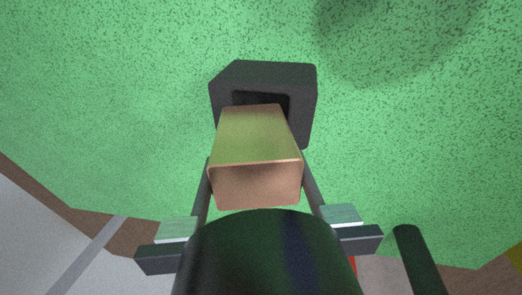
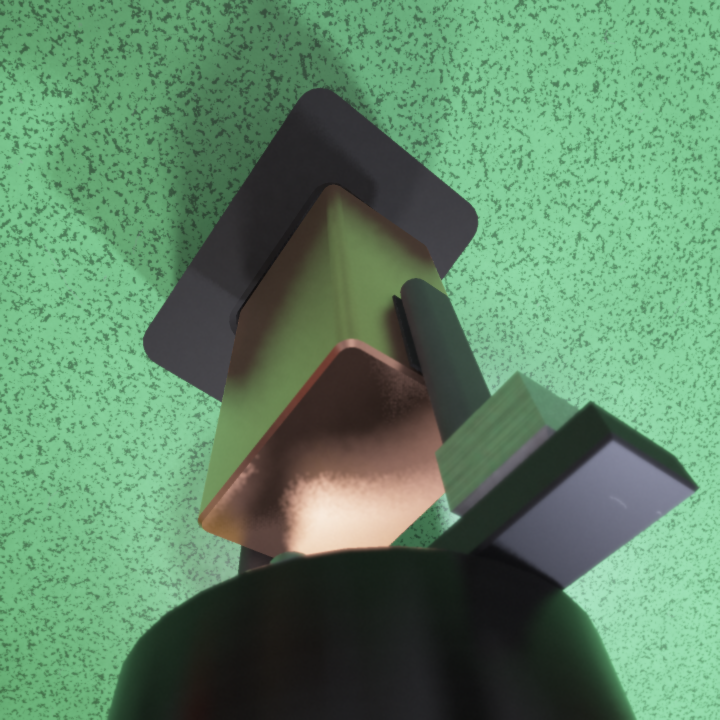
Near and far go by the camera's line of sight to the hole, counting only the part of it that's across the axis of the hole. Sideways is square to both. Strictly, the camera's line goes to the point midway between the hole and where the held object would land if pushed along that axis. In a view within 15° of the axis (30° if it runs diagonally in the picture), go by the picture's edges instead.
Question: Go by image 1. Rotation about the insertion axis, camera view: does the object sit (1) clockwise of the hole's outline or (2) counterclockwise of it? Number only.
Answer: 2
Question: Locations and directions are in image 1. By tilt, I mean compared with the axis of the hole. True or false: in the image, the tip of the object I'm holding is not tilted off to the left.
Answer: False
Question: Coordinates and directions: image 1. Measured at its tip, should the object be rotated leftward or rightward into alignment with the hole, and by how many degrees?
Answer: Rightward, 12°
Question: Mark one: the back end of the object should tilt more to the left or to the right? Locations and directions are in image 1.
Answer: left
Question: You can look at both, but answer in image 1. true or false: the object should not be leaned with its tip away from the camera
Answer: true
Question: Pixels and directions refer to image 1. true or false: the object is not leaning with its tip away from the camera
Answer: false
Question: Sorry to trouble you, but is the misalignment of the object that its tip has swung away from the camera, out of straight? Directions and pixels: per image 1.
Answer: Yes
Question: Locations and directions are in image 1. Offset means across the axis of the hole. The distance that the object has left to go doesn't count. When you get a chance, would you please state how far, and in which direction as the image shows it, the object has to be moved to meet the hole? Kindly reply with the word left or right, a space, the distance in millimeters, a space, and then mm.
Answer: right 2.4 mm
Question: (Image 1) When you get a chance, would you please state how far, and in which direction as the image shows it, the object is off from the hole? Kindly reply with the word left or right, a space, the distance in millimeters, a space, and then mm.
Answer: left 2.4 mm
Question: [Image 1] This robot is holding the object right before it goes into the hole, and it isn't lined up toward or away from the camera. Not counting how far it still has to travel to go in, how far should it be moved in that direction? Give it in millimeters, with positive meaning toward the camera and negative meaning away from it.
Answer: +4.6 mm
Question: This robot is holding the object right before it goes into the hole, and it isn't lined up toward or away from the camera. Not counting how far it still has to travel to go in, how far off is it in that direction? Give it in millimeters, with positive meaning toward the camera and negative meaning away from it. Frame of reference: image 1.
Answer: -4.6 mm
